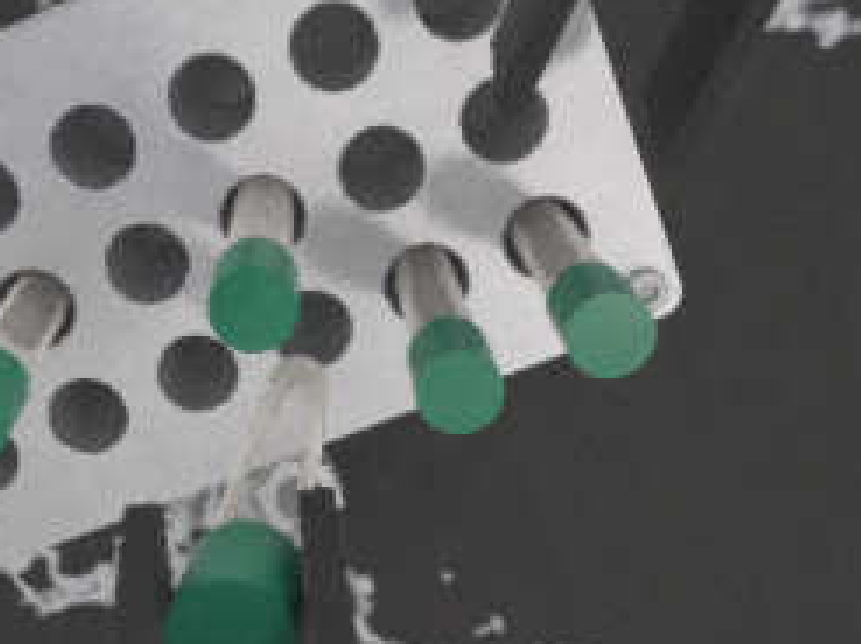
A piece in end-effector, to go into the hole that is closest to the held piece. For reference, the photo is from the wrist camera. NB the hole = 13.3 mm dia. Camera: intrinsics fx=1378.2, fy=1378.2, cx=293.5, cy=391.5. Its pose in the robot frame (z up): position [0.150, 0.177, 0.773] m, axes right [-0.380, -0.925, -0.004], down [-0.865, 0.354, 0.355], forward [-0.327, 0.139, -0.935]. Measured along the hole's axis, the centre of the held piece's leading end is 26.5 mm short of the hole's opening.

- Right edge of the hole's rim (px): (352, 329)
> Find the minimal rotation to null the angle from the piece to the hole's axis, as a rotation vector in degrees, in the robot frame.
[1, -7, 0]
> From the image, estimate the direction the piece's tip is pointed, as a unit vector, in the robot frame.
[-0.13, -0.02, -0.99]
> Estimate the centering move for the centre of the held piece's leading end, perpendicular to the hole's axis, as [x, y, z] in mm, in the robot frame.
[-0.9, -1.6, 0.0]
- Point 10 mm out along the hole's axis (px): (311, 350)
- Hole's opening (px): (311, 329)
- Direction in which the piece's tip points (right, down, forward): [0.07, -0.25, 0.97]
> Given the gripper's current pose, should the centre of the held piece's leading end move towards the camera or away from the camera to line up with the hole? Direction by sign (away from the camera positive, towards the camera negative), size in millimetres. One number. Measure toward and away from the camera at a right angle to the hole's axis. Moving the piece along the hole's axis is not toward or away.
0.3
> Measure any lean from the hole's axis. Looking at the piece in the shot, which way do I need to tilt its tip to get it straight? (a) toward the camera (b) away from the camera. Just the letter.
a
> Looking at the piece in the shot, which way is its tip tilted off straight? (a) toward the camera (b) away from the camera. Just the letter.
b
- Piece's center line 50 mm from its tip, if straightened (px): (299, 546)
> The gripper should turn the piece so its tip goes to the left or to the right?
So the tip goes to the left.
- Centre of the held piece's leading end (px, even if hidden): (299, 386)
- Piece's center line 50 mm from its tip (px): (269, 498)
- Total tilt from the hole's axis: 7 deg
